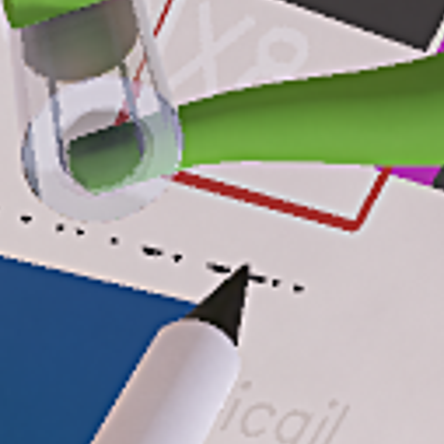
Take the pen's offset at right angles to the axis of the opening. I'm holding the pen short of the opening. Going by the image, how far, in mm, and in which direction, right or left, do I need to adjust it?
14 mm, left

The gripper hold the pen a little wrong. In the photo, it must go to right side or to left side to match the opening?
Left side

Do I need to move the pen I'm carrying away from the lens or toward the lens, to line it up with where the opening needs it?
I need to move it toward the lens.

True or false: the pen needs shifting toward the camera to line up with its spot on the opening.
True

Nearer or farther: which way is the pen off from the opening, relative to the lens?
Farther

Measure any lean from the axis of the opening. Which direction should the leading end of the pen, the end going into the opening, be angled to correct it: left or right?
left

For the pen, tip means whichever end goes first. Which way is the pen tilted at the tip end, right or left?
Right
